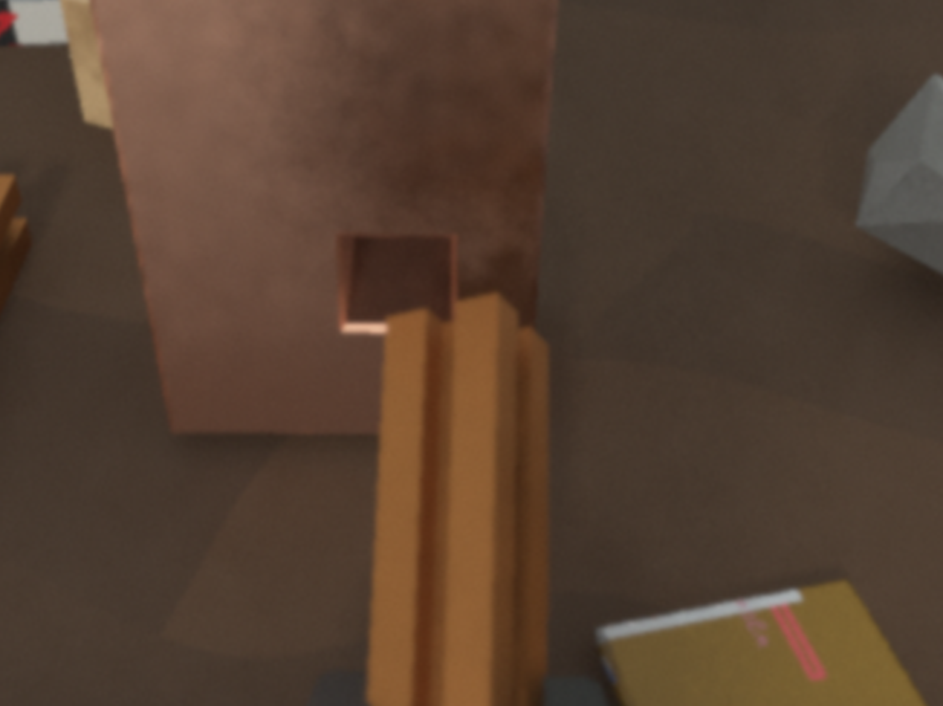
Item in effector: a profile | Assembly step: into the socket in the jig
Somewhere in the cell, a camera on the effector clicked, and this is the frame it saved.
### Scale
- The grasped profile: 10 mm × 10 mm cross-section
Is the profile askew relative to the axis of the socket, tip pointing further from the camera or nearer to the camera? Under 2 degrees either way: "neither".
nearer
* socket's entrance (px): [397, 284]
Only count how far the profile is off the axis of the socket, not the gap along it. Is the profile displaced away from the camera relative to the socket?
No
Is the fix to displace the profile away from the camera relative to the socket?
Yes
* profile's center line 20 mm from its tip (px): [462, 563]
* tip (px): [469, 331]
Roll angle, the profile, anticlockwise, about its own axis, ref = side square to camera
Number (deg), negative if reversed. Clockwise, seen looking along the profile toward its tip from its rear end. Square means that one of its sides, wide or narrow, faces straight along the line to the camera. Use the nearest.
27
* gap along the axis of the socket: 19.7 mm
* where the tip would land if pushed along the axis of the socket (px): [467, 201]
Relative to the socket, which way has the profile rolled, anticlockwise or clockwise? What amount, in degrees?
27 degrees anticlockwise
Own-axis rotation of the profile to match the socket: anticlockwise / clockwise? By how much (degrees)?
27 degrees clockwise
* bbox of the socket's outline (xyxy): [340, 238, 451, 328]
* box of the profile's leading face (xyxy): [386, 292, 548, 366]
